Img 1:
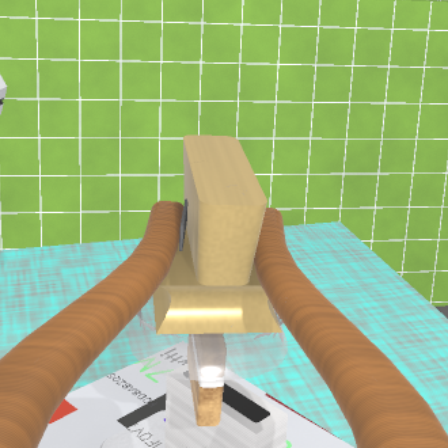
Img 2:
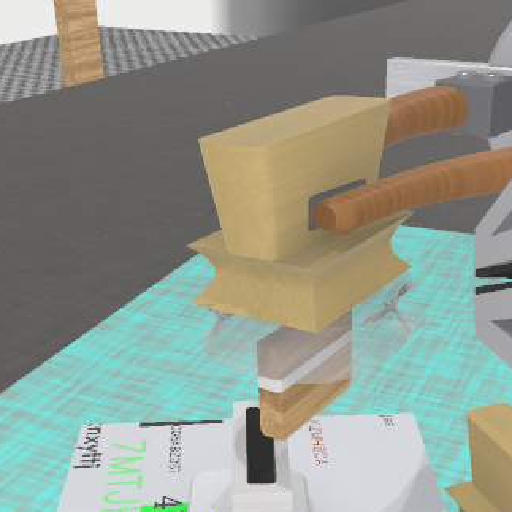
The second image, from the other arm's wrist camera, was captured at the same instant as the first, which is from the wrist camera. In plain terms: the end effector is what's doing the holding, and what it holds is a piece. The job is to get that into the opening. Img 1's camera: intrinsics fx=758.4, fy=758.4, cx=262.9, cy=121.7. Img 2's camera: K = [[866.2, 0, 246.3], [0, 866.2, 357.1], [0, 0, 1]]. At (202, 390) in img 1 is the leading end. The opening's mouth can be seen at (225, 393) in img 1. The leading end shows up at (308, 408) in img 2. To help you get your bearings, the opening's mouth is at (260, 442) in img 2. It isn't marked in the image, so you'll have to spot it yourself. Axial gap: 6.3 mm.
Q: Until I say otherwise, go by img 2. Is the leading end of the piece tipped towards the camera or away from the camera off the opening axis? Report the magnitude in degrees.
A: Towards, 2°

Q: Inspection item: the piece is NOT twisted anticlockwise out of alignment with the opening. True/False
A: True

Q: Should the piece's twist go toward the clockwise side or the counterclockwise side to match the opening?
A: counterclockwise

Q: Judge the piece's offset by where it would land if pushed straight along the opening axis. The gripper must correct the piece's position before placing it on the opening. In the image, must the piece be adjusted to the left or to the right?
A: To the left

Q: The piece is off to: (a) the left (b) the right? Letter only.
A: b

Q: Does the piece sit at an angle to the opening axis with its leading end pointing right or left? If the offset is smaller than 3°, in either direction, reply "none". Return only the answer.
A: none

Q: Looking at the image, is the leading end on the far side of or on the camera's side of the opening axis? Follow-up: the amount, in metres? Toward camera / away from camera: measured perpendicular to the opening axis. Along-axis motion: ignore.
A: Far side, 0.003 m

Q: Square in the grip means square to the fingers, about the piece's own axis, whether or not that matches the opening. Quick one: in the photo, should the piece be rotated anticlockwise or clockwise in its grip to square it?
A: It should be rotated clockwise in its grip.

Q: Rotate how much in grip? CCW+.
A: -8°

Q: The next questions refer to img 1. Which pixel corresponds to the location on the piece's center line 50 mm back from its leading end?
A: (218, 196)

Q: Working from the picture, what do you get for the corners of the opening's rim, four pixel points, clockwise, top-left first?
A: (181, 373), (197, 365), (272, 413), (256, 423)

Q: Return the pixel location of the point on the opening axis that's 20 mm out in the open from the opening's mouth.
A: (228, 322)

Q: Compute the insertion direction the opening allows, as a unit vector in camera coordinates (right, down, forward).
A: [-0.05, 0.97, 0.25]

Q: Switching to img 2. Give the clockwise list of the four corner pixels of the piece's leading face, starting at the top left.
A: (261, 434), (329, 380), (351, 385), (283, 441)

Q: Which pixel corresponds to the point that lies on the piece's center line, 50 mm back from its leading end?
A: (303, 159)

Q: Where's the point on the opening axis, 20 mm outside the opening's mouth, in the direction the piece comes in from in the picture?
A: (257, 355)

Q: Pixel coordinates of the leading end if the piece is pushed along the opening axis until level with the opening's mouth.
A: (308, 435)

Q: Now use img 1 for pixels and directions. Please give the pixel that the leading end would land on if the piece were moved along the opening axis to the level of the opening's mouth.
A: (201, 413)

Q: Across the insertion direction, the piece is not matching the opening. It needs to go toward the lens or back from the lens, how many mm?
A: Back from the lens, 8 mm.

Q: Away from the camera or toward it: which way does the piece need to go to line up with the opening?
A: away
